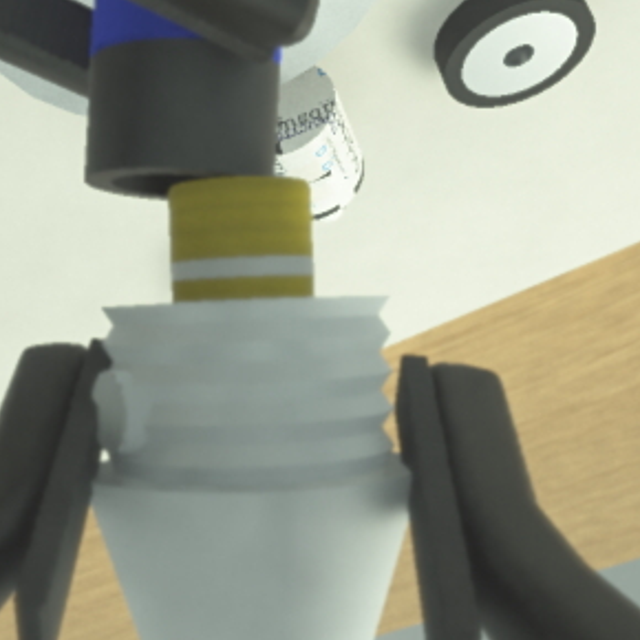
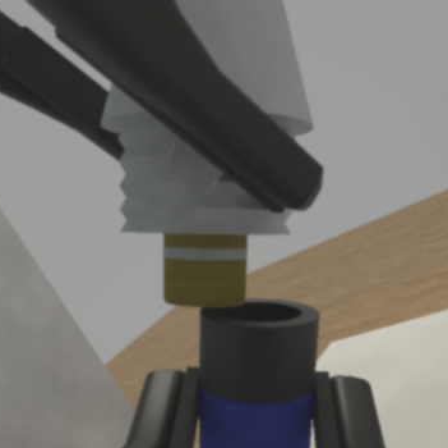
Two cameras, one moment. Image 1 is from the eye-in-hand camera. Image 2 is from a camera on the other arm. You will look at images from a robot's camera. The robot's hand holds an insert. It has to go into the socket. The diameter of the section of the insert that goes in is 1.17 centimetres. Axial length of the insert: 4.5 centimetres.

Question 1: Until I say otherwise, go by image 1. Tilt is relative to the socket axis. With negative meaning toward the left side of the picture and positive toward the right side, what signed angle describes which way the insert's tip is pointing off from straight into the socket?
-5.3°
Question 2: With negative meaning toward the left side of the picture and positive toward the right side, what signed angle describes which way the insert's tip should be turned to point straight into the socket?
+5.3°
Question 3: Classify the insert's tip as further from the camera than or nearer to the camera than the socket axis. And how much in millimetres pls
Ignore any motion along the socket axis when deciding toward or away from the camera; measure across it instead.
Nearer, 6 mm
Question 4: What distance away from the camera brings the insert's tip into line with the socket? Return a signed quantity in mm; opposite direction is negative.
6
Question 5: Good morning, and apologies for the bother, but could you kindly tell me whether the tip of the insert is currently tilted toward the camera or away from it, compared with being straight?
Toward
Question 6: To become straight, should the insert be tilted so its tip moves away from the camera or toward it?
It should be tilted so its tip moves away from the camera.
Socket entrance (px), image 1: (178, 186)
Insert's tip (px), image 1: (238, 185)
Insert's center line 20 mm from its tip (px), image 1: (247, 428)
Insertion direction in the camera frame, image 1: [0.06, -1.00, 0.02]
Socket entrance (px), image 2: (259, 311)
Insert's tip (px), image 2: (204, 302)
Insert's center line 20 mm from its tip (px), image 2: (206, 152)
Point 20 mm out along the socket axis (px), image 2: (264, 158)
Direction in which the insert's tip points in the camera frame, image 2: [-0.02, 0.97, 0.24]
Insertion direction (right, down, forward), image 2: [-0.01, 0.94, 0.35]
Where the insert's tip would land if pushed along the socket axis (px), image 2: (204, 307)
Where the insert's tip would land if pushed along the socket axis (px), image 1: (239, 176)
